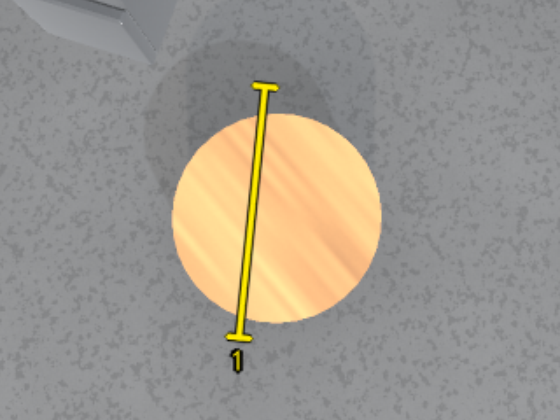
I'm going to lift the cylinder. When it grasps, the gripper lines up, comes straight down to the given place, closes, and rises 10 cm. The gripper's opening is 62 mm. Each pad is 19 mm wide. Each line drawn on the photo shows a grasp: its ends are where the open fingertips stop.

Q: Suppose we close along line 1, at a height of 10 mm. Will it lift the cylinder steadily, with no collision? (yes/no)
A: yes
